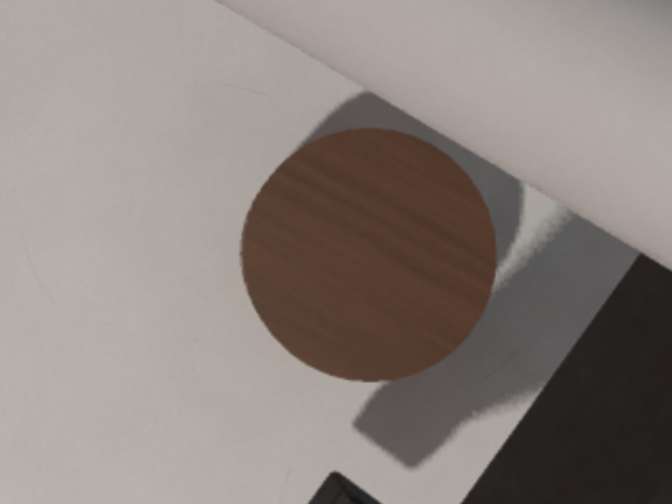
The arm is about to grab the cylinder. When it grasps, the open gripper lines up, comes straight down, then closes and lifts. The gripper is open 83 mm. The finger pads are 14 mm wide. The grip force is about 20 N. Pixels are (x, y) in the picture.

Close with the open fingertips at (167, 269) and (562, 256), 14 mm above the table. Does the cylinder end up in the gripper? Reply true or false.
true
